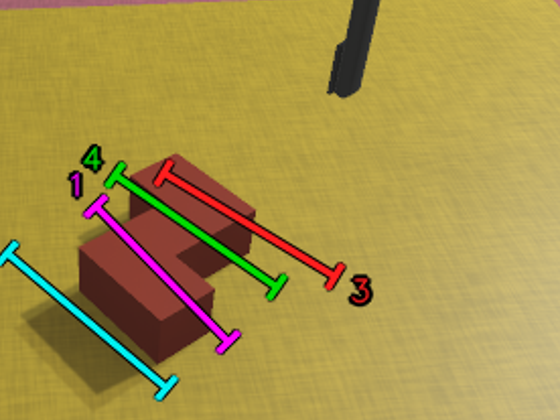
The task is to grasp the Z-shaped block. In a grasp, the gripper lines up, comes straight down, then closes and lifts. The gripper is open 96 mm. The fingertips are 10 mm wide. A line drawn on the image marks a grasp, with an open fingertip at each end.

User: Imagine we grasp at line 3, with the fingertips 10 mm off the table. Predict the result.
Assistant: It slips out as the fingers close.
